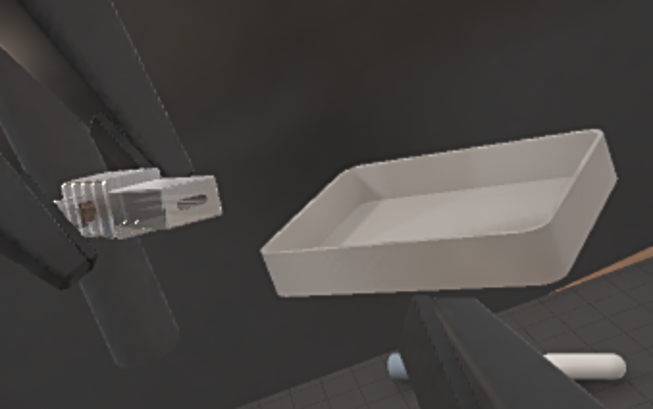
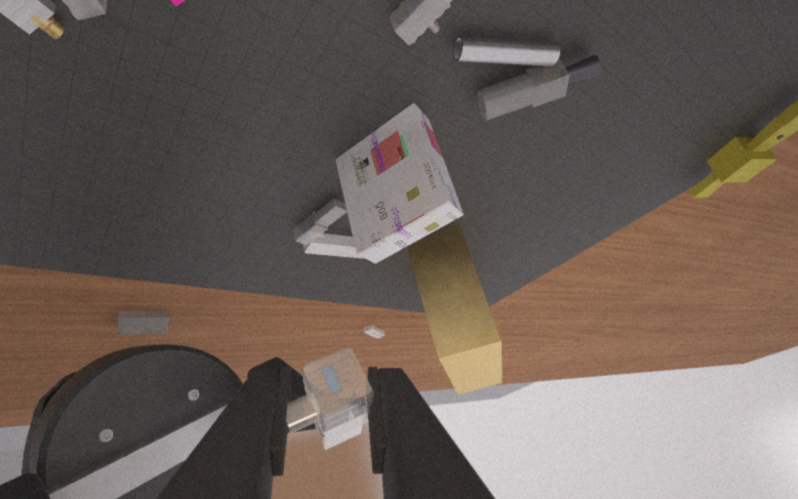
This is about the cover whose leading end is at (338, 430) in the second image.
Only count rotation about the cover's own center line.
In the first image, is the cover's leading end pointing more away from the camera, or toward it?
toward

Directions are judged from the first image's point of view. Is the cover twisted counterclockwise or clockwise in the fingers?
clockwise
